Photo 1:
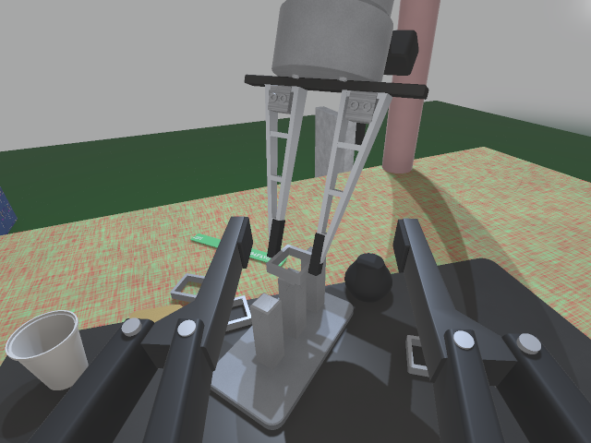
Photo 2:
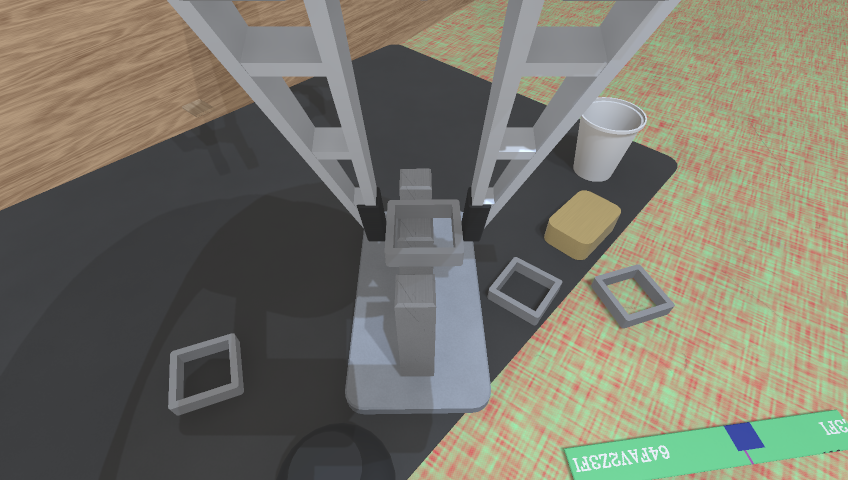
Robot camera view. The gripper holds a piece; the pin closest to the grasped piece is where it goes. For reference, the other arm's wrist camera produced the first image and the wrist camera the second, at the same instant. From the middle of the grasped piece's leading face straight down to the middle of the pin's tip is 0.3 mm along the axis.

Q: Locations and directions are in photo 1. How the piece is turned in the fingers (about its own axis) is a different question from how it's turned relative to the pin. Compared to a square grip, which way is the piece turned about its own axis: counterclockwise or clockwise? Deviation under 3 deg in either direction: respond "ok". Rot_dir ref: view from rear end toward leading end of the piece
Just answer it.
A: ok

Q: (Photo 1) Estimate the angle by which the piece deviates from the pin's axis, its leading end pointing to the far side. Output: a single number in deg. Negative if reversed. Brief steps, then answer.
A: If it were straight, the piece would be seen about 51° from end-on
It's seen about 51° from end-on
Its rear end leans 51 - 51 = 0°
Answer: 0

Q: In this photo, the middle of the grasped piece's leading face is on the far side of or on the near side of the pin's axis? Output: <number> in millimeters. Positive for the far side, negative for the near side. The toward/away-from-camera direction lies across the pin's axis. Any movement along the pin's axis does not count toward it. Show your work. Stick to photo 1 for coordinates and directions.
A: Photo 1: leading end at [293, 267], pin at [291, 275]
Photo 2: leading end at [423, 238], pin at [415, 226]
Let g be the gap along the axis, d the offset away from photo 1's camera, and s the offset to the right in photo 1
s ≈ 1.3 mm
In photo 1 it looks 5.4 mm out along the axis: 0.76 g + 0.65 d = 5.4
In photo 2 it looks -5.1 mm out along the axis: 0.7 g - 0.6 d - 0.39 s = -5.1
Solving: g = 0.3 mm, d = 8.0 mm
Answer: 8.0

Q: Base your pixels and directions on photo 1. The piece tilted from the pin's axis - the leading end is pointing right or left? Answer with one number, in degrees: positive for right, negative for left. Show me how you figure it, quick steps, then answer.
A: Leading end at [293, 267]
10 mm back along its center line: [293, 257]
If it were straight, that would be at [293, 257]
The difference has a component of 0.0 px left
At about 1.36 px/mm, that's 0.0 / 1.36 = 0.0 mm
Its rear end leans asin(0.0 / 10) = 0° that way
Answer: 0

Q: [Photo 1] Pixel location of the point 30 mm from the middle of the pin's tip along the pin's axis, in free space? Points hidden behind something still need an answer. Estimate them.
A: [290, 241]

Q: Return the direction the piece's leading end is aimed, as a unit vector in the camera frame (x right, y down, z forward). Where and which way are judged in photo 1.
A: [0.02, 0.86, 0.51]

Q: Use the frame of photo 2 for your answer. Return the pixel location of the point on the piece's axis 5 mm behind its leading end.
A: [423, 229]

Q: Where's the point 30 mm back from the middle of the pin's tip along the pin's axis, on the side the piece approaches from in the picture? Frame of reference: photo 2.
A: [413, 168]

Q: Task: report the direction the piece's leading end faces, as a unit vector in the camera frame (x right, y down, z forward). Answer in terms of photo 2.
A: [0.00, 0.67, 0.74]

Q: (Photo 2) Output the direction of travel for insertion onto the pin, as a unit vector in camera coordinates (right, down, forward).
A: [0.00, 0.67, 0.74]

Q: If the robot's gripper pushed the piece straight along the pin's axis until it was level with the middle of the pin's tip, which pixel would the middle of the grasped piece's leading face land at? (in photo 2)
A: [423, 238]

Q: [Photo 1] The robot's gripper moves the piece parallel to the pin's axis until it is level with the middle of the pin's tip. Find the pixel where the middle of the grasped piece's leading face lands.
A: [293, 268]

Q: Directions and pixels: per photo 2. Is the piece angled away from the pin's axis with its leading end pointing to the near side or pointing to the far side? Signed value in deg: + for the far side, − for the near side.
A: 0
